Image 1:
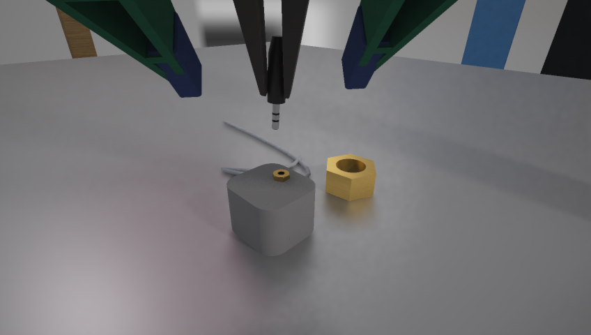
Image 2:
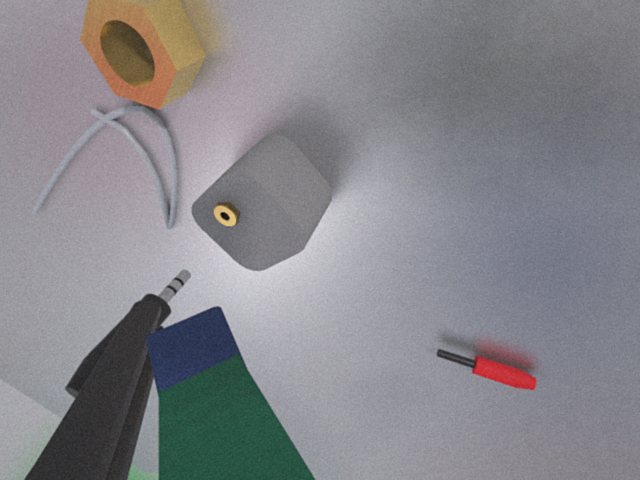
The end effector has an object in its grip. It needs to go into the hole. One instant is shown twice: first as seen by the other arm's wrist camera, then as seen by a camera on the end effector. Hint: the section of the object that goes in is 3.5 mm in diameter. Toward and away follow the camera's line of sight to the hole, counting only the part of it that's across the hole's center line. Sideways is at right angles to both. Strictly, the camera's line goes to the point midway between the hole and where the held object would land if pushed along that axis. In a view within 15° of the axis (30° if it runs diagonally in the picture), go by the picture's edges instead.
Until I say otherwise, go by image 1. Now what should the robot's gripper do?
Swing the object's back end 3.4° left, pivoting on its tip. Move the object 2.5 mm right and 1.5 mm to the far side. Then guide it straight in.
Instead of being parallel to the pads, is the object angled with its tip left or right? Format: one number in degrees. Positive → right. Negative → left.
0.0
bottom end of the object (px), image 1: (275, 128)
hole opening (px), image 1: (281, 173)
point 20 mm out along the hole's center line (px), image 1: (280, 139)
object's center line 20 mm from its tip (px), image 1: (276, 88)
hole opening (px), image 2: (225, 216)
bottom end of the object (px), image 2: (187, 272)
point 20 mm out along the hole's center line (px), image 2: (192, 252)
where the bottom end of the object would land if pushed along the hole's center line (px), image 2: (229, 222)
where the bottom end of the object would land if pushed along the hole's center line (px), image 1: (276, 174)
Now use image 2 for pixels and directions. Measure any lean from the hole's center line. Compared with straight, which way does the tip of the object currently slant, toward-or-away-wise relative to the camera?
Away from the camera
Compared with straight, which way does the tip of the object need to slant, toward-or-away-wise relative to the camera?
Toward the camera
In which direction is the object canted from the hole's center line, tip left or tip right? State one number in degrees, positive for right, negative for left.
+1.7
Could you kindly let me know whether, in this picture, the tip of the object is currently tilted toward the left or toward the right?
The tip is tilted toward the right.
